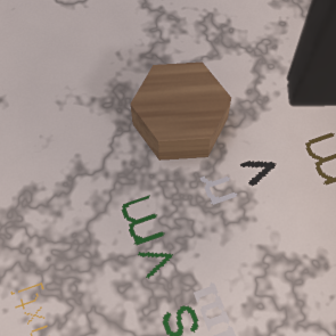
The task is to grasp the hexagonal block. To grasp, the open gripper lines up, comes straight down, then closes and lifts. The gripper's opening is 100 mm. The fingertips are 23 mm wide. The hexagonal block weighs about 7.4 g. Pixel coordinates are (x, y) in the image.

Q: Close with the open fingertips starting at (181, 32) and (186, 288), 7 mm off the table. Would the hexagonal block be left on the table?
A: No
